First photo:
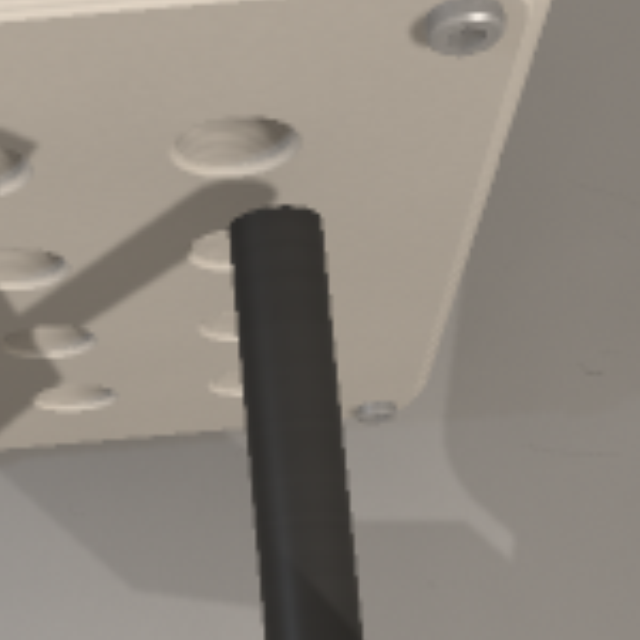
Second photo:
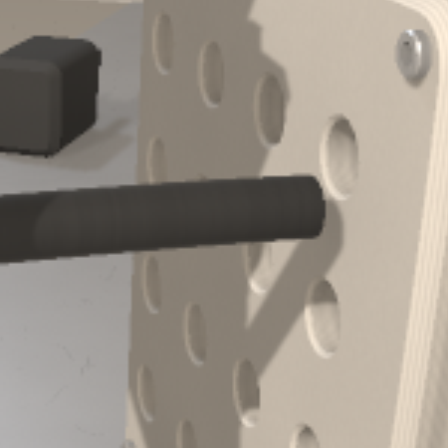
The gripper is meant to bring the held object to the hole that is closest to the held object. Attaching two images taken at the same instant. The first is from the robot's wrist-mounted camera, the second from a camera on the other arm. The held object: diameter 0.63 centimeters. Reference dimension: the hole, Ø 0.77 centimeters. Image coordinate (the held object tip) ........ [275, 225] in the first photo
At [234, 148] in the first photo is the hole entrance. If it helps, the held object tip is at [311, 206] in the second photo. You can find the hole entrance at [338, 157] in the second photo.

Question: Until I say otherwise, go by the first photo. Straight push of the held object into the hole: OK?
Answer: No. Shift the held object 2.2 mm left and 4.3 mm to the near side. Then guide it straight in.
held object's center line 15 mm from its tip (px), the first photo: [295, 441]
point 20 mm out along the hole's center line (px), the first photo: [261, 446]
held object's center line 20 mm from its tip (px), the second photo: [117, 219]
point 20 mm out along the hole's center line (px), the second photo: [148, 167]
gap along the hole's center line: 3.7 mm
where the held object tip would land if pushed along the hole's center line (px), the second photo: [345, 204]
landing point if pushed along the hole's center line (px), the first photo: [270, 172]
